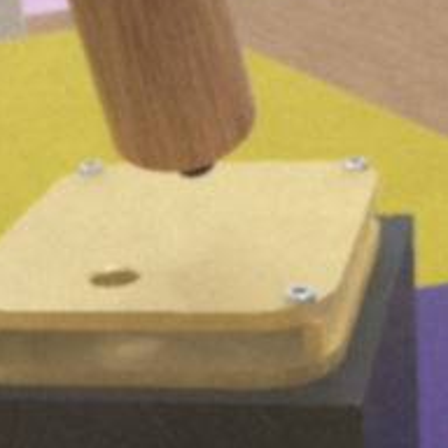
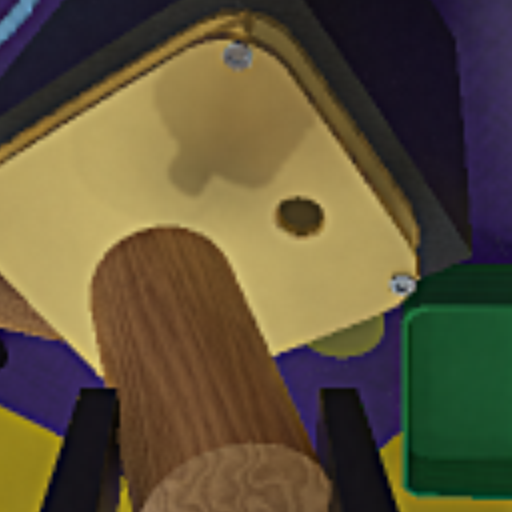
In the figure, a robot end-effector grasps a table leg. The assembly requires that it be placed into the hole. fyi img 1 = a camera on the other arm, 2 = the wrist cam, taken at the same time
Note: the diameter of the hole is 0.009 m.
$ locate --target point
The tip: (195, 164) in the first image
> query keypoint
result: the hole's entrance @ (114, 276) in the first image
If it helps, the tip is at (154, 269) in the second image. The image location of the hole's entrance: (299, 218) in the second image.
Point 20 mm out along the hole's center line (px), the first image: (100, 166)
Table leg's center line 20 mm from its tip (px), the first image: (171, 80)
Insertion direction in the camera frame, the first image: [0.06, 0.89, 0.45]
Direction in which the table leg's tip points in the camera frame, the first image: [0.16, 0.61, 0.78]
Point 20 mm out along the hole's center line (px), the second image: (287, 284)
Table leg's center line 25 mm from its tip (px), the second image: (175, 332)
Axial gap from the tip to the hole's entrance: 12.4 mm
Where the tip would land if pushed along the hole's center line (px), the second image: (169, 230)
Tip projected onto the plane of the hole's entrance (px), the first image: (202, 227)
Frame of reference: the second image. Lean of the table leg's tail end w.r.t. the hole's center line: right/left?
Right
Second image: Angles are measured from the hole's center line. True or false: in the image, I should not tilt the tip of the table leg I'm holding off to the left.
True
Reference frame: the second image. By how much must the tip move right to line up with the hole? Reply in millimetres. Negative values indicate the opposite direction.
24.1
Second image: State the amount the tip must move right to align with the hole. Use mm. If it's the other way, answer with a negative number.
24.1
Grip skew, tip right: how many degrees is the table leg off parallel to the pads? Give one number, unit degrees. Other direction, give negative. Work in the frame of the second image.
-11
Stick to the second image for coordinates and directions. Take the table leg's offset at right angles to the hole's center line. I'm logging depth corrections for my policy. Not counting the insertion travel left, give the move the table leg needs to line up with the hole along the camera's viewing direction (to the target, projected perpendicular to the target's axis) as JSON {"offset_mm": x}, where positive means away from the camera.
{"offset_mm": -11.8}
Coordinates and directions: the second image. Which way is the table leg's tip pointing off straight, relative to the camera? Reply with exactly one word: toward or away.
away
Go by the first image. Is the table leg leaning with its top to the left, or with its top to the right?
Top to the left
